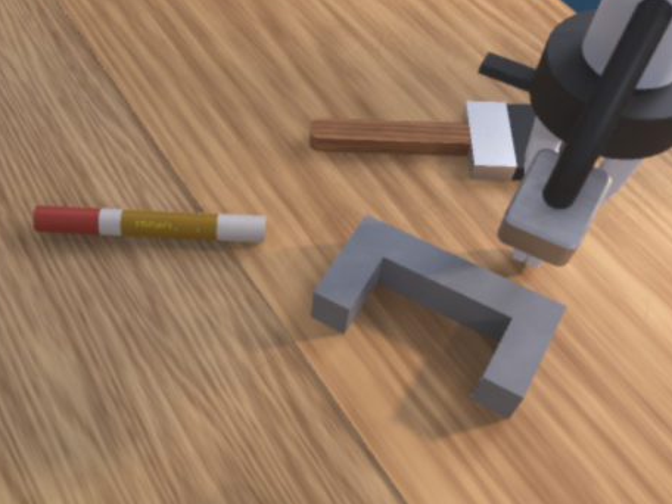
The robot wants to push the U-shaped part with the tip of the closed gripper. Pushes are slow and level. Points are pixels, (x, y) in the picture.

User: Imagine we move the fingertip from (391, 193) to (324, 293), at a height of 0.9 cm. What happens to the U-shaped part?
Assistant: It slides, and turns counterclockwise by about 35° (seen from above).
